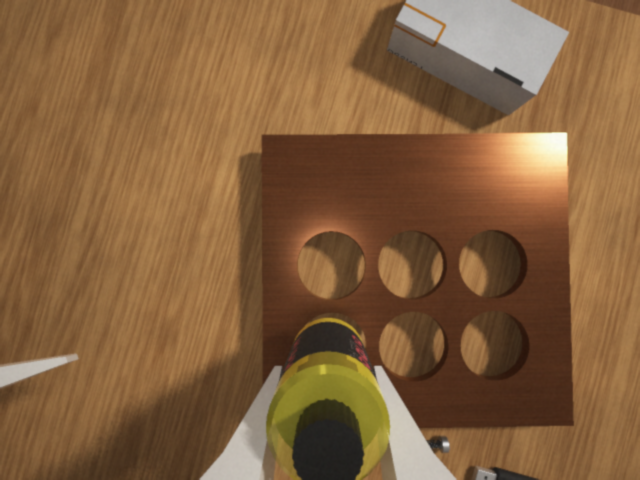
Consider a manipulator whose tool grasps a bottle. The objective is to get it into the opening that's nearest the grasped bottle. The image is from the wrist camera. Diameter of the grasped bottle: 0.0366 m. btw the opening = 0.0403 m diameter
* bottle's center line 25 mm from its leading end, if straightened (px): (328, 370)
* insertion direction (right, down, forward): [-0.01, 0.02, 1.00]
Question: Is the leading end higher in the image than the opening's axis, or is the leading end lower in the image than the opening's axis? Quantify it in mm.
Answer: 4 mm higher
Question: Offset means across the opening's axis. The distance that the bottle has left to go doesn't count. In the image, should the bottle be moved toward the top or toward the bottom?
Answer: Bottom
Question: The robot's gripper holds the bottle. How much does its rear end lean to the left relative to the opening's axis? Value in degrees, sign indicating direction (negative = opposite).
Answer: 1
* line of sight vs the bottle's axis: 17°
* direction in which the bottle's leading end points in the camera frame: [0.00, 0.02, 1.00]
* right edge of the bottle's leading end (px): (360, 353)
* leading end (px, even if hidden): (328, 353)
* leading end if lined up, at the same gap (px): (333, 360)
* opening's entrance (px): (332, 347)
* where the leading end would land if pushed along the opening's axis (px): (327, 341)
